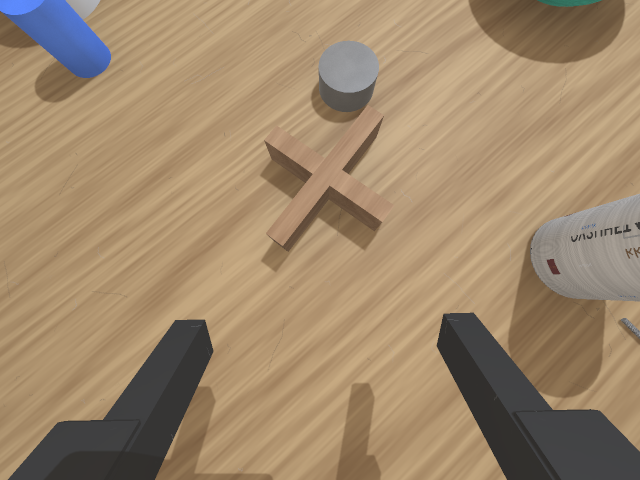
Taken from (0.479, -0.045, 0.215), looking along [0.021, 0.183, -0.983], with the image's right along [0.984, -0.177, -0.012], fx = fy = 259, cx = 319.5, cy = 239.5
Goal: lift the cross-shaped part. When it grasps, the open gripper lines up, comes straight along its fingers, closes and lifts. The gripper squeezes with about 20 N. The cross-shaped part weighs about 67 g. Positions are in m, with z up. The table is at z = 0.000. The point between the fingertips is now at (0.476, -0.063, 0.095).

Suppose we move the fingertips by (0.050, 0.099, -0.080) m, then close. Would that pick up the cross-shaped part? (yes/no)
no
